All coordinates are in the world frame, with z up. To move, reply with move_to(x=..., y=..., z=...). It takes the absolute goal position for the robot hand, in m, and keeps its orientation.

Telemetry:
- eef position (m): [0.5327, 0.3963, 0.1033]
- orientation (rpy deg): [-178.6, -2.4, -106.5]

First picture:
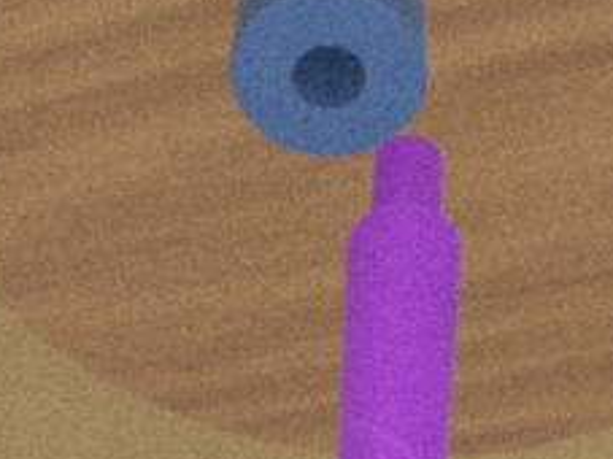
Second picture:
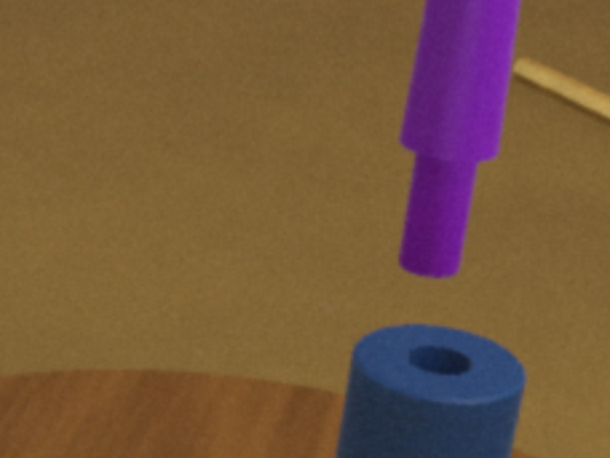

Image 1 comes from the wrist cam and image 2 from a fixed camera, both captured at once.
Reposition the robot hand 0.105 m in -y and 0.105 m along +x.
move_to(x=0.6377, y=0.2913, z=0.1033)
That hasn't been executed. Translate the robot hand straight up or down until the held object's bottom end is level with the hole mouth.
move_to(x=0.5327, y=0.3963, z=0.0906)
